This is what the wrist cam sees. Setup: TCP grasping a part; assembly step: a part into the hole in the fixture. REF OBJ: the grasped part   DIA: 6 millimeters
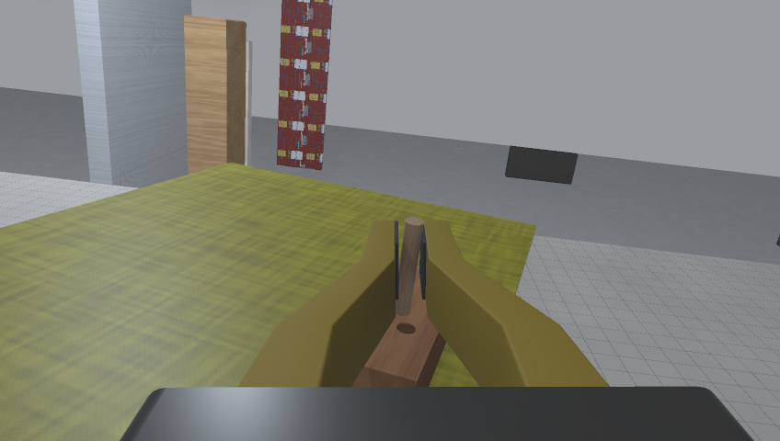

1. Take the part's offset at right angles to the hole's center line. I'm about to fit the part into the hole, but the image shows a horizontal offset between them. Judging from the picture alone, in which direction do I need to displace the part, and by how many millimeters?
Right, 2.5 mm.
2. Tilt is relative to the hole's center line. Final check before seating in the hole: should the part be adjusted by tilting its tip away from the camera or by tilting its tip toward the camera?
It should be adjusted by tilting its tip 6.9° toward the camera.
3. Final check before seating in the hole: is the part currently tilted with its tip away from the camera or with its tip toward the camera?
It is tilted with its tip 6.9° away from the camera.
